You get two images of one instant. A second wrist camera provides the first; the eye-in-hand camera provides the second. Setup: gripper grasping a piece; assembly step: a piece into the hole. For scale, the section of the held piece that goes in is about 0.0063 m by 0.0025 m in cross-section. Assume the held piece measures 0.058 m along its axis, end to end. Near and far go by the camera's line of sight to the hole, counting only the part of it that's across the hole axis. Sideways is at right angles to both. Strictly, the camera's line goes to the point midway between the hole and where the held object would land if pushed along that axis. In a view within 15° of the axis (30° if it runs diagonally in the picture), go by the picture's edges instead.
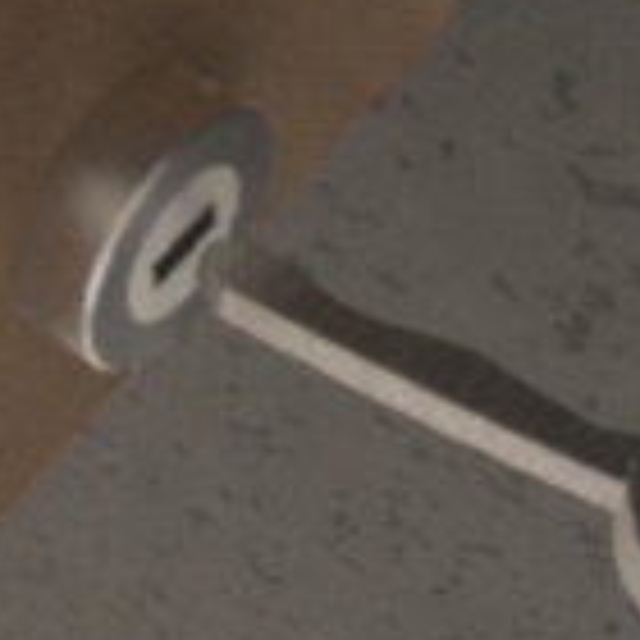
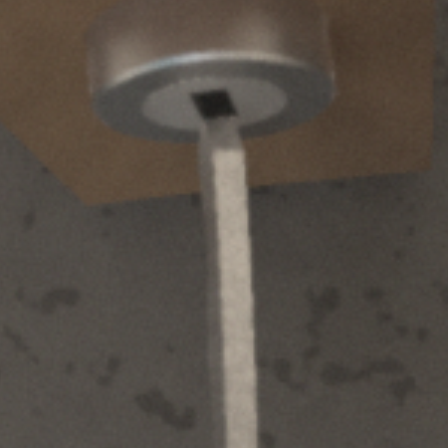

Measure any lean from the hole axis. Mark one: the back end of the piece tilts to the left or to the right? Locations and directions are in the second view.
left
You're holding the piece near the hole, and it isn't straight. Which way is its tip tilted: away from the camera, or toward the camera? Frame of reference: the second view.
toward
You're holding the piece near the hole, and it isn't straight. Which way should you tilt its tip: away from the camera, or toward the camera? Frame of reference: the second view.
away
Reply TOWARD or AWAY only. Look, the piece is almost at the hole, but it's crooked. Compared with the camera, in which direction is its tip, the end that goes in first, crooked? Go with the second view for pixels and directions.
TOWARD
